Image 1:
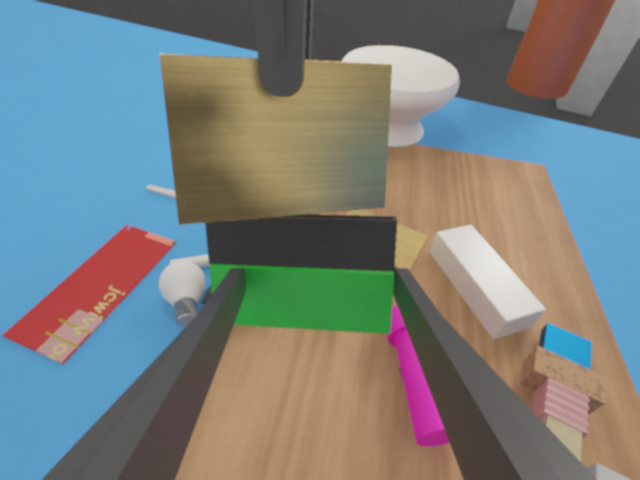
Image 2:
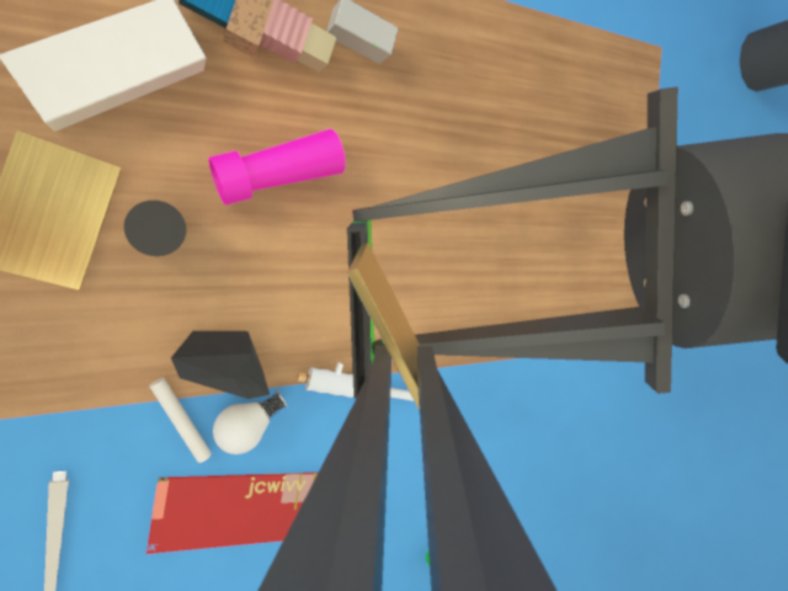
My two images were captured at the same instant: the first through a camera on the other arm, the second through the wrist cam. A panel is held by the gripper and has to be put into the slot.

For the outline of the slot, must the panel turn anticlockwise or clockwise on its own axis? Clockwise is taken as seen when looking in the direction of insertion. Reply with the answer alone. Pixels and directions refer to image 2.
clockwise
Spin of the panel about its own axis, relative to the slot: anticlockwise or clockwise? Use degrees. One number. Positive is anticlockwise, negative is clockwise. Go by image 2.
25
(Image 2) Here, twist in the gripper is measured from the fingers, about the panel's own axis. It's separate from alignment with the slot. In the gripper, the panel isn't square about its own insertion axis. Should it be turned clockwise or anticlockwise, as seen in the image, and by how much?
clockwise, 25°
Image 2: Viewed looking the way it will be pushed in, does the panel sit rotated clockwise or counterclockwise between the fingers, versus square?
counterclockwise
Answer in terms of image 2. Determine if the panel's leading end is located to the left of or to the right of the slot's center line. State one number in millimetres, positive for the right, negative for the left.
16
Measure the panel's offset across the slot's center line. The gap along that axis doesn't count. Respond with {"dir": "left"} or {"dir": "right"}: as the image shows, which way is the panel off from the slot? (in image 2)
{"dir": "right"}
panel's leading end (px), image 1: [289, 214]
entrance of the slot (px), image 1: [299, 215]
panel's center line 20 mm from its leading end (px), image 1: [287, 144]
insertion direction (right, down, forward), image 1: [0.00, 0.96, 0.29]
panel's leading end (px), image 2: [403, 321]
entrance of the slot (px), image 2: [358, 317]
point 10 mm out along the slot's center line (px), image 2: [355, 326]
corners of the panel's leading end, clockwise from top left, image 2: [361, 245], [368, 242], [443, 392], [436, 394]
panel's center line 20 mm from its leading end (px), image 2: [404, 342]
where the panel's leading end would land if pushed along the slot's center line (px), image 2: [403, 317]
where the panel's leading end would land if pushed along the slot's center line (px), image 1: [289, 229]
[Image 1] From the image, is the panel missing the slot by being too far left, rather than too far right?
Yes
